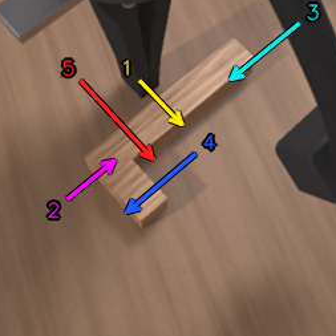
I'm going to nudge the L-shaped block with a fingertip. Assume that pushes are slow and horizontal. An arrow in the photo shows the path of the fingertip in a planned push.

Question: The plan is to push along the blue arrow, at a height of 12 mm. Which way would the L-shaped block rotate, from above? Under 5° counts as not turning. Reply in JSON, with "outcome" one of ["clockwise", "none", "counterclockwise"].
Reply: {"outcome": "clockwise"}
